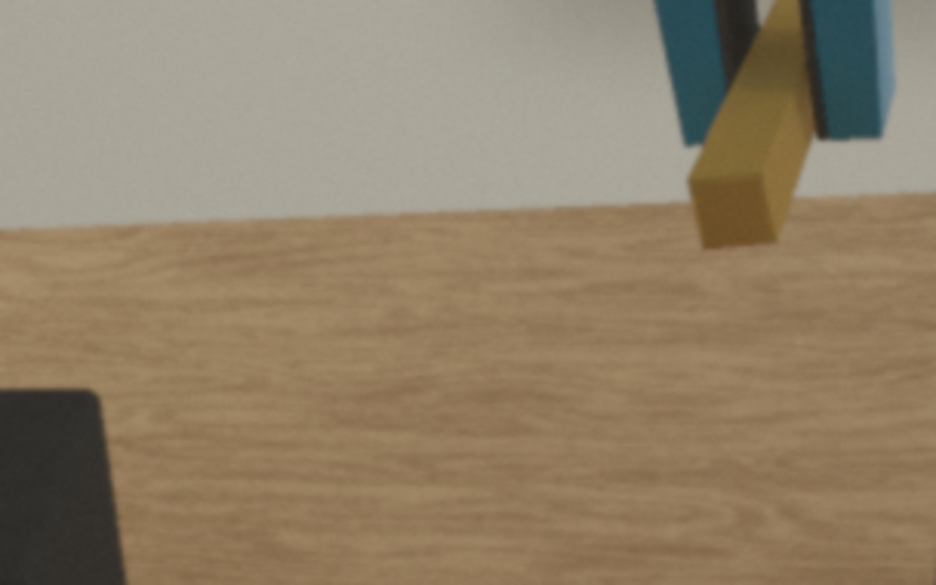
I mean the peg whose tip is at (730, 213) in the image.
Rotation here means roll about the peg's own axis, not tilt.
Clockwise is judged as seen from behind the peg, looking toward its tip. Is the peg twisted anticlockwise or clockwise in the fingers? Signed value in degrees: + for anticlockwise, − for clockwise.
-4.5
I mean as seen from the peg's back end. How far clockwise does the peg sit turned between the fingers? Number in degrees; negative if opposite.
4.5
